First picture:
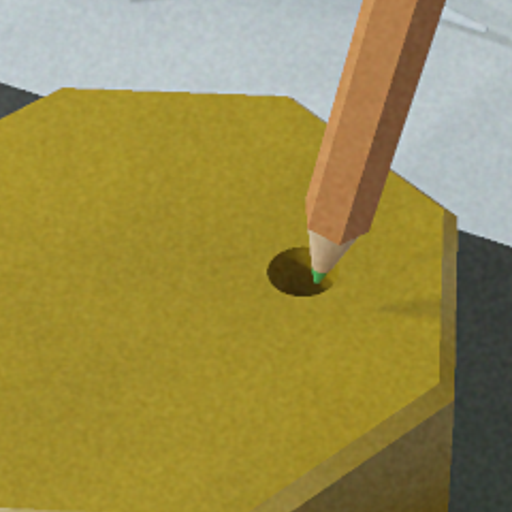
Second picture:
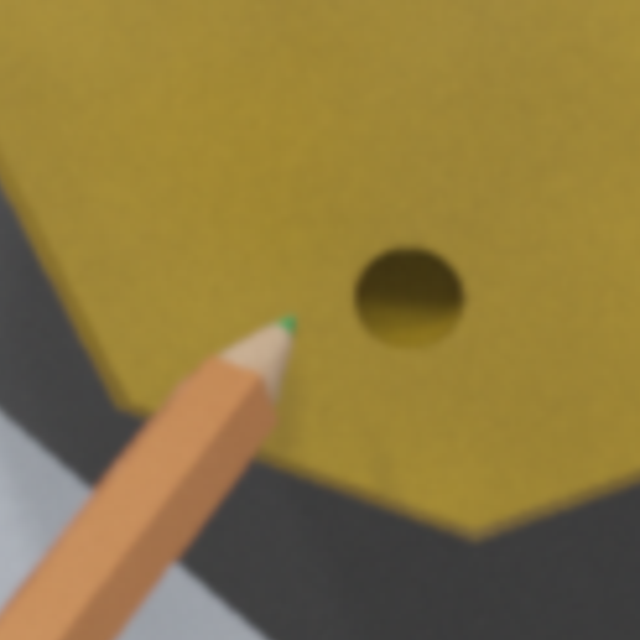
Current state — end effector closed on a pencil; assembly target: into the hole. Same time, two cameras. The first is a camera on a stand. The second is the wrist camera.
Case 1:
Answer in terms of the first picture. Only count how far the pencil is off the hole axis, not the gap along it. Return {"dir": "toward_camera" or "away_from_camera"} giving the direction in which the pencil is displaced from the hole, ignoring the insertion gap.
{"dir": "toward_camera"}
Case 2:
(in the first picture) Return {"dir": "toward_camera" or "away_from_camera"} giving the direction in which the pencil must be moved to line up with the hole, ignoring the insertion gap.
{"dir": "away_from_camera"}
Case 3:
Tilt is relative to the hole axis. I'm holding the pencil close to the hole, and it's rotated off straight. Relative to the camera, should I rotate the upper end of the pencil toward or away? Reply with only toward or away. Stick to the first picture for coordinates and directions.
away
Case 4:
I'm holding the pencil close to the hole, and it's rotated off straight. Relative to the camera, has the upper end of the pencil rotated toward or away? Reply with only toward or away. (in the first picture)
toward
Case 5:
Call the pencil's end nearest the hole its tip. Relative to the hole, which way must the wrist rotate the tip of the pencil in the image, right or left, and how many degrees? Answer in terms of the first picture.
Right, 10 degrees
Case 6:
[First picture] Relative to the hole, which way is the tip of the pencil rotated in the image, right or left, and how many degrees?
Left, 10 degrees
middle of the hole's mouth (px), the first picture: (303,271)
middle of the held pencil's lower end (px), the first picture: (317,280)
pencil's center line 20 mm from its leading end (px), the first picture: (348,178)
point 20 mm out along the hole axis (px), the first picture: (302,141)
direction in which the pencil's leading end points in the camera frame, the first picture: [-0.18, 0.58, 0.79]
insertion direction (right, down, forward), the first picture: [-0.01, 0.75, 0.66]
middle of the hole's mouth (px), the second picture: (409,298)
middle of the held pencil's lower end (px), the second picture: (292,319)
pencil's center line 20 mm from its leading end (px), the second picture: (192,450)
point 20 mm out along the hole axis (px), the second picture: (390,407)
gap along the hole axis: 6 mm
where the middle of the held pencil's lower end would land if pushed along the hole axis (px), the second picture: (300,286)
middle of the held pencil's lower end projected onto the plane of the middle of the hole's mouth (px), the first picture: (317,320)
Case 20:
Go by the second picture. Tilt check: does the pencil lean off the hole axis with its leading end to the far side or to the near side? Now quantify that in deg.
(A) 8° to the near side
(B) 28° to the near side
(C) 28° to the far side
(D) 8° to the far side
A
